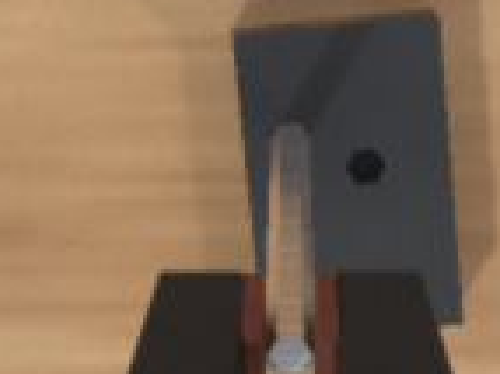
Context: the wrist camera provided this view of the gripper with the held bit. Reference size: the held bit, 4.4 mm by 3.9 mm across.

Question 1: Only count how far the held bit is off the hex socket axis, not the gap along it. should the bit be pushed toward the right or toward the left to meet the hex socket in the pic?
toward the right

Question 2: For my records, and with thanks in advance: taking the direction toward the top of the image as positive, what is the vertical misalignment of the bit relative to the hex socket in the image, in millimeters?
+3.6 mm

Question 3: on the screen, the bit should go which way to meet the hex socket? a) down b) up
a

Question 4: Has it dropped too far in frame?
No

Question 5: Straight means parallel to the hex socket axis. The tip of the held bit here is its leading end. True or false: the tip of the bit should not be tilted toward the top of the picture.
True

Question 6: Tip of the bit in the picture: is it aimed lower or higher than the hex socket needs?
higher

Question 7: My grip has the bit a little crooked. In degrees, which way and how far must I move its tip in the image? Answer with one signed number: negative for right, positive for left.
3°
